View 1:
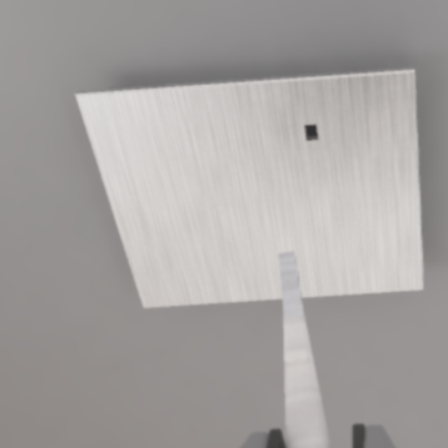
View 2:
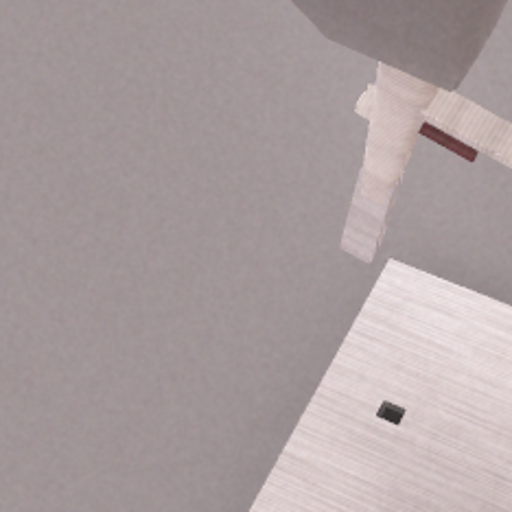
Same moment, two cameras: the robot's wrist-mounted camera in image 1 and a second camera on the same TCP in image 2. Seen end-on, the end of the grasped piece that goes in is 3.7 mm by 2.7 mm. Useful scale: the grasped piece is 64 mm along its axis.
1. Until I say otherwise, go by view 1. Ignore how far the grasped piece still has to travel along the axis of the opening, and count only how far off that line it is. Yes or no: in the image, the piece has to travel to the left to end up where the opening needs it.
Yes
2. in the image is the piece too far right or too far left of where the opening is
too far right
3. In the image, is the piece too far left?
No
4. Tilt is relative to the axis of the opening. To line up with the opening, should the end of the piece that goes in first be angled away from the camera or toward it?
away
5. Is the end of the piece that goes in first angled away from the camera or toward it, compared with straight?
toward
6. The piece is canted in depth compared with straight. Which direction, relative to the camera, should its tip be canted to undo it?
Away from the camera
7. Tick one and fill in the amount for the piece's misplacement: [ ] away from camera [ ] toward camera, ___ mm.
Away from camera, 3 mm
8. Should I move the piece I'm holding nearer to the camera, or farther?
I should move it nearer.
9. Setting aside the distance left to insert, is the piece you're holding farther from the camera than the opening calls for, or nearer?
Farther
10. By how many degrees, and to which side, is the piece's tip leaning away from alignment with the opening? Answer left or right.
13.0 degrees, left
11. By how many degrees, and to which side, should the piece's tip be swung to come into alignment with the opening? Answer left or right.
13.0 degrees, right
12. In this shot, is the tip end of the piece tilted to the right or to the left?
It's tilted to the left.
